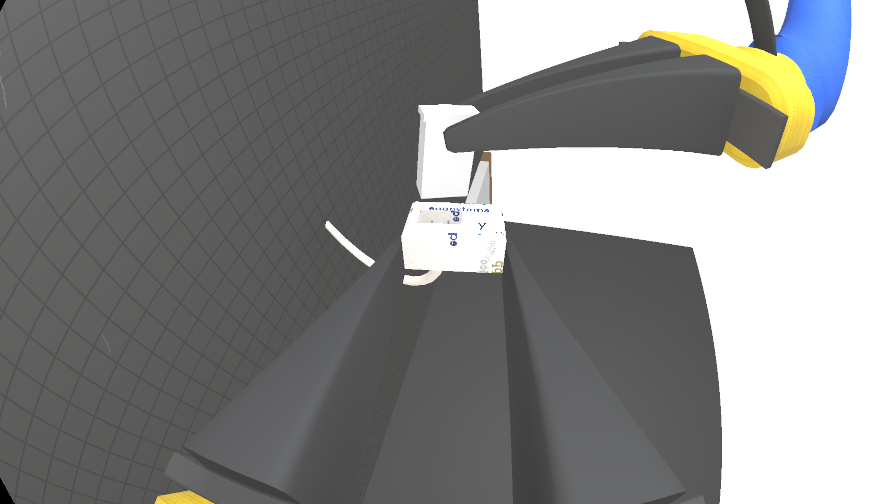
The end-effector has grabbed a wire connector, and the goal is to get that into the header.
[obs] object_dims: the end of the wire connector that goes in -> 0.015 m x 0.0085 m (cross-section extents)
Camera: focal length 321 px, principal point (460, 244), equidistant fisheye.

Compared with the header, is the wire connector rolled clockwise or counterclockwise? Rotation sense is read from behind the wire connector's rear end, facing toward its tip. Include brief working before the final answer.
Across its tip, its midline runs from (418, 192) to (463, 189)
Matched to the header, that would run from (418, 188) to (464, 193)
So it's rolled about 19° counterclockwise
Answer: Counterclockwise

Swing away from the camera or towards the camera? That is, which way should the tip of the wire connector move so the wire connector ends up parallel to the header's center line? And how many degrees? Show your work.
If it were straight, the wire connector would be seen about 63° from end-on
It's seen about 58° from end-on
Its rear end leans 63 - 58 = 5° towards the camera, so its tip points away from the camera
Answer: 5 degrees towards

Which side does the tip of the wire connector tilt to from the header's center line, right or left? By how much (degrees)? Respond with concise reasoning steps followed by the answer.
Tip at (441, 190)
20 mm back along its center line: (447, 133)
If it were straight, that would be at (441, 131)
The difference has a component of 6.4 px right
At about 3.4 px/mm, that's 6.4 / 3.4 = 1.9 mm
Its rear end leans asin(1.9 / 20) = 5° that way, so its tip points left
Answer: 5 degrees left

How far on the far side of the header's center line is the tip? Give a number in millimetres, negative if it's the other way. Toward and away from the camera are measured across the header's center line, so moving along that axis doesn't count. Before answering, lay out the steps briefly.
Tip at (441, 190), header at (440, 216)
Gap along the axis ≈ 12.4 mm
Pushed straight in, it lands at (441, 223)
Its miss has a component of 6.4 px towards the camera
Scale that way ≈ 1.52 px/mm
Offset = 6.4 / 1.52 = 4.2 mm
Answer: -4.2

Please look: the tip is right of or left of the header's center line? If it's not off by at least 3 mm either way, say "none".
none

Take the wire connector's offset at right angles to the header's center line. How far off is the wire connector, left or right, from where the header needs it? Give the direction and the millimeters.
0.6 mm right

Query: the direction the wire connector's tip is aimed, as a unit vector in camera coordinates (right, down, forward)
[-0.12, 0.75, 0.65]

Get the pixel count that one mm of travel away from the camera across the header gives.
1.5
